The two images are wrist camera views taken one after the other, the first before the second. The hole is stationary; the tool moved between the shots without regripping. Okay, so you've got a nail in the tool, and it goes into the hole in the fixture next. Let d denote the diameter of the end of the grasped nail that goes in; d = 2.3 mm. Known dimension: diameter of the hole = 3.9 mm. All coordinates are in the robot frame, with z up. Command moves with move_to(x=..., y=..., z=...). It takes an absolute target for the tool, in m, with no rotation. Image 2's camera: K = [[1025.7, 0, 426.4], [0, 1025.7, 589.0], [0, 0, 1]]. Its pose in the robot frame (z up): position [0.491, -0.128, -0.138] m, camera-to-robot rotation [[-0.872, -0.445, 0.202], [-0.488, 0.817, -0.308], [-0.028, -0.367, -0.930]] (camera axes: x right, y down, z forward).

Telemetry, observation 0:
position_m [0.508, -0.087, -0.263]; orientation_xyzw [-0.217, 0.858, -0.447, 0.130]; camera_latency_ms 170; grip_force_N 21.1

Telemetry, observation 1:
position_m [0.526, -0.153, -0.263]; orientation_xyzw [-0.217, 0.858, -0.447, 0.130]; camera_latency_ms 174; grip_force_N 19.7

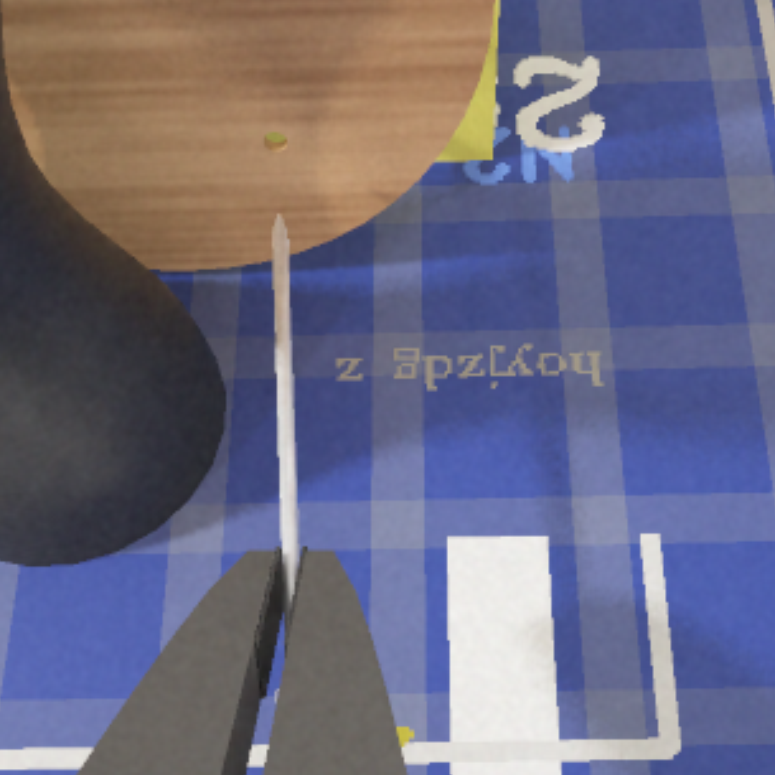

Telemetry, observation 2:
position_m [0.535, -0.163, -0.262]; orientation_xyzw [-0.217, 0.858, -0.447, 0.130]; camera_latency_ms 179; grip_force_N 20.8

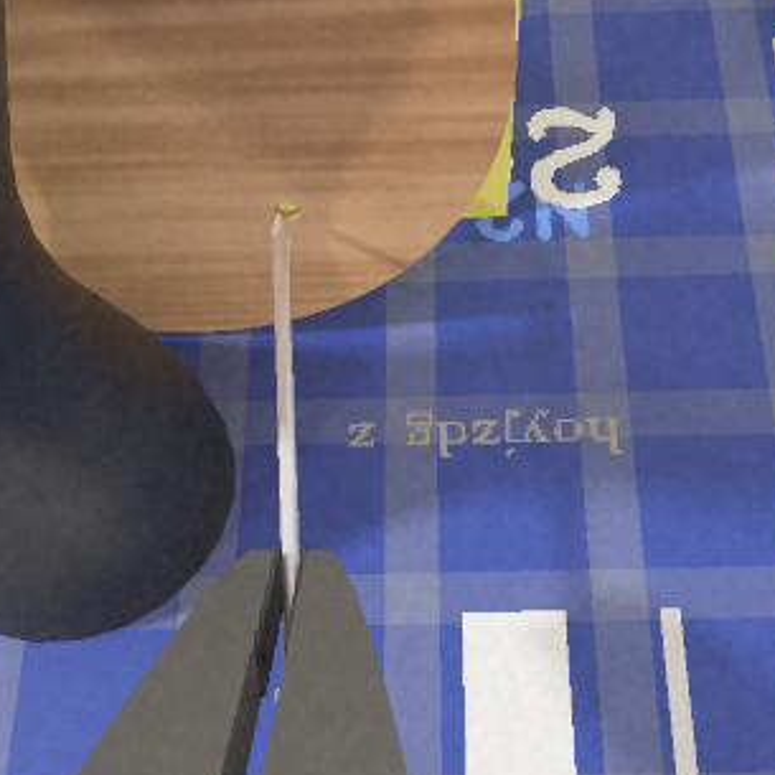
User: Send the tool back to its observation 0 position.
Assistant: move_to(x=0.508, y=-0.087, z=-0.263)
